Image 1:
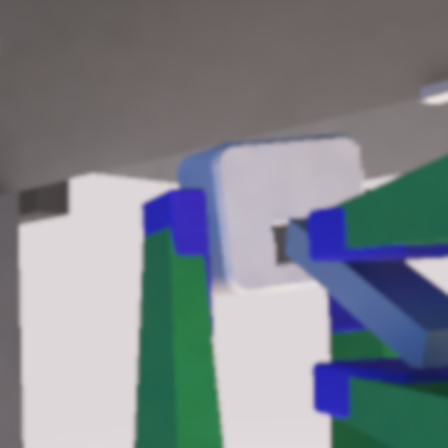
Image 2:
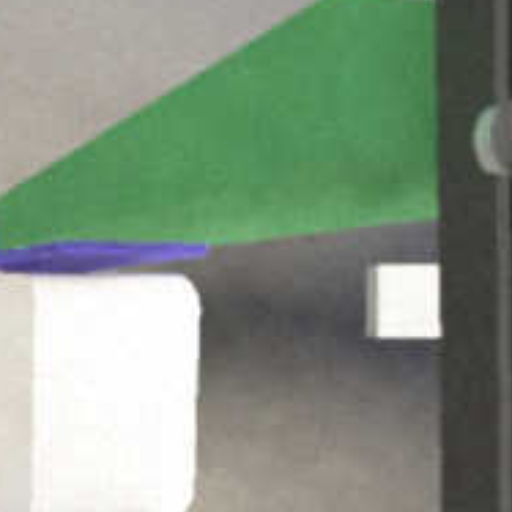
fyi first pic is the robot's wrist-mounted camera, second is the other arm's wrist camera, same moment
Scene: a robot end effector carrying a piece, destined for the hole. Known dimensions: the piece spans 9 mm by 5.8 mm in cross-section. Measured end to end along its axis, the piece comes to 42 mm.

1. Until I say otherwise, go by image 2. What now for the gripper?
Swing the piece's rear end 22 deg away from the viewer, pivoting on its leading end. Twist it 2 deg anticlockwise, as seen from its rear end. Move the piece 11.4 mm toward the bottom of the picture. Then slide it straight in.
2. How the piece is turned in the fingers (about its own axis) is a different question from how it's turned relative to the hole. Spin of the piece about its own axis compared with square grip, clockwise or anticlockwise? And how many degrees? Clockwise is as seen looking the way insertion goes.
Anticlockwise, 3 deg
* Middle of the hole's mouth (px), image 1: (301, 241)
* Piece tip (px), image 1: (314, 234)
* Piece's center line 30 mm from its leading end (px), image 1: (409, 311)
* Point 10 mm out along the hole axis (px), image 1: (325, 238)
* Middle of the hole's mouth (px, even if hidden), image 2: (163, 395)
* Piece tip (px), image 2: (372, 301)
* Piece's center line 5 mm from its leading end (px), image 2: (411, 301)
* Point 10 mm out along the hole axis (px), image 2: (234, 393)
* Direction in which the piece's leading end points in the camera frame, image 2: [-1.00, 0.00, 0.03]
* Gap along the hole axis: 30.7 mm
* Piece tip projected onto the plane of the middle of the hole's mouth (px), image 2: (162, 300)
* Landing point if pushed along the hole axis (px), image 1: (241, 243)
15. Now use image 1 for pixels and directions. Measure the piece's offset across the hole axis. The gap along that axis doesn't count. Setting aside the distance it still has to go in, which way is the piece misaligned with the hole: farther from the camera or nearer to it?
Nearer
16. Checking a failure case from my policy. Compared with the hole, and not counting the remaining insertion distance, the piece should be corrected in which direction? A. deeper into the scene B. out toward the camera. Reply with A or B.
A
